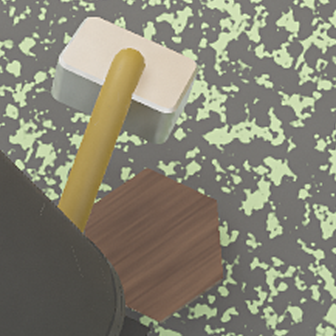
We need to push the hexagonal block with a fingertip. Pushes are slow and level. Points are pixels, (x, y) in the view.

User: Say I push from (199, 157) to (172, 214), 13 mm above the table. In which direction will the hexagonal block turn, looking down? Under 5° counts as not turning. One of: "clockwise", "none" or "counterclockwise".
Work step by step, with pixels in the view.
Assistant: In the view, it goes mostly down.
The center of mass is at (154, 247).
The push's line passes through the center of mass.
Pushing down, through the center of mass, slides it with almost no turn.
Answer: none
